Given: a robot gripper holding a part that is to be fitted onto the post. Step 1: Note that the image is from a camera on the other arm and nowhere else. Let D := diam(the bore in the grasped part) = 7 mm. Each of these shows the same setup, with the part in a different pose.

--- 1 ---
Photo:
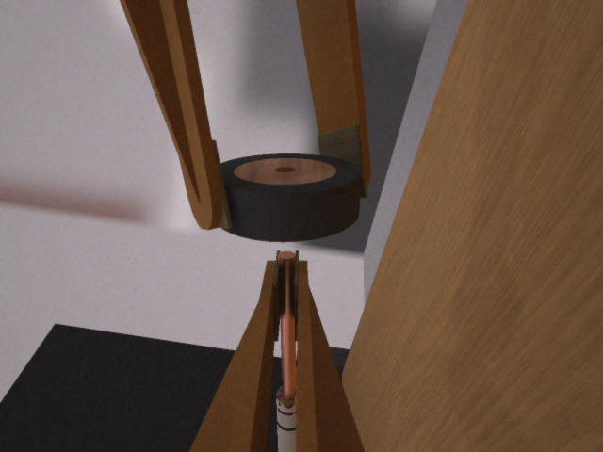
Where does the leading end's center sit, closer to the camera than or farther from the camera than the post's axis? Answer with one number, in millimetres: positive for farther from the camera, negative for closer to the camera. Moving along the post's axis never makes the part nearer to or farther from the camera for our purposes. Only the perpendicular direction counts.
0.0
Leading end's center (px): (286, 212)
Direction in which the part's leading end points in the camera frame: [0.00, 0.92, 0.39]

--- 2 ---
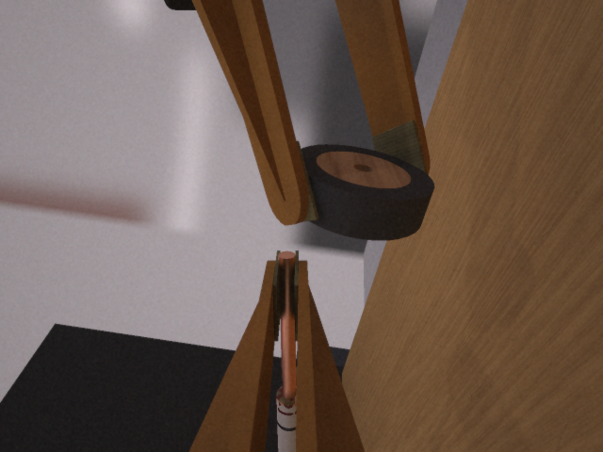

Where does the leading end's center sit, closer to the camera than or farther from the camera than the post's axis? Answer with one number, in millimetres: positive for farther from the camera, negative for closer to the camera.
11.3
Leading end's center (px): (353, 205)
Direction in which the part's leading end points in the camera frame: [-0.16, 0.86, 0.48]
